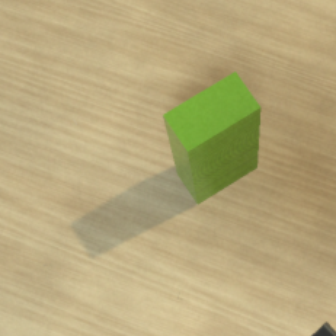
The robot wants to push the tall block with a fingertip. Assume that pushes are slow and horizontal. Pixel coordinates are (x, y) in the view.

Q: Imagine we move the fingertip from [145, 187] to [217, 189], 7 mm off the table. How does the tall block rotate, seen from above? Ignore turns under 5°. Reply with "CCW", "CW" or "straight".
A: CCW
